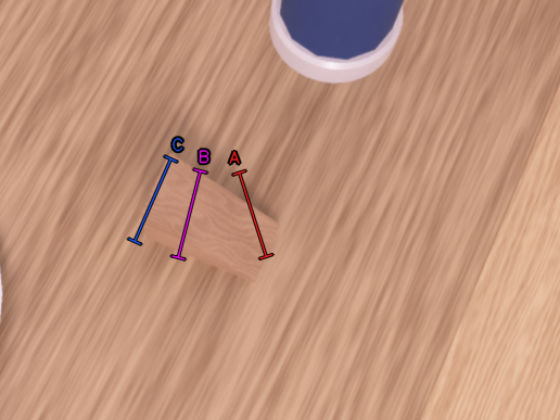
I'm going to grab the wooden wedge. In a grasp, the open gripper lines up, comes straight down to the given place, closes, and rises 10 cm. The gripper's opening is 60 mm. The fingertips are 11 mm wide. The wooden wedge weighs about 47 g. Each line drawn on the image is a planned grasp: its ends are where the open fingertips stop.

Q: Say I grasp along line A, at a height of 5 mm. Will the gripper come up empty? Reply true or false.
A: true
